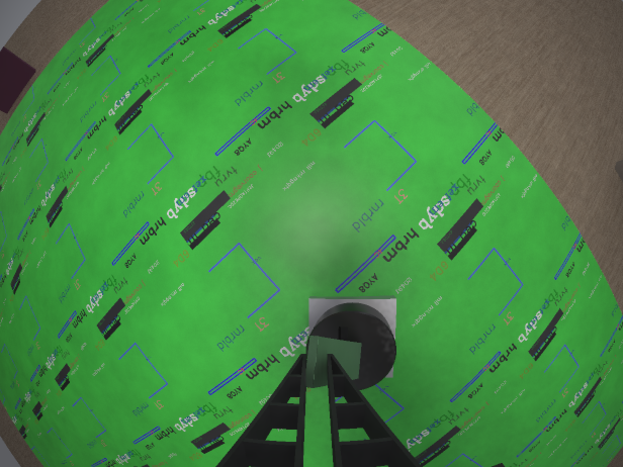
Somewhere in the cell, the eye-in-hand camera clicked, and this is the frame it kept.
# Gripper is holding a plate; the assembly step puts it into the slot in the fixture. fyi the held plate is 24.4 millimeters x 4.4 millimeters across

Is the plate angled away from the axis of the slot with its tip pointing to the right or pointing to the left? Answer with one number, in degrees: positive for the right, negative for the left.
18
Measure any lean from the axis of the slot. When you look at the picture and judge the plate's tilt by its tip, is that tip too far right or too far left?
The tip is too far right.
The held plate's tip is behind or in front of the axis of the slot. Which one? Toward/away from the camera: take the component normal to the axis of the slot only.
Behind
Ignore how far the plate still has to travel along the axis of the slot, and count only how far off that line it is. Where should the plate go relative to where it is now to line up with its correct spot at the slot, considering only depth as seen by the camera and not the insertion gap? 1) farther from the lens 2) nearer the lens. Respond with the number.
2
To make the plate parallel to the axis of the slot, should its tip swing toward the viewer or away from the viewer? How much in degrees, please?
21° toward
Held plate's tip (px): [356, 360]
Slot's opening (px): [342, 344]
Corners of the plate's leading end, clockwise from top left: [355, 342], [361, 343], [358, 378], [352, 377]
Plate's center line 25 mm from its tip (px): [344, 361]
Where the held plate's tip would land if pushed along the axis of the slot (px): [356, 357]
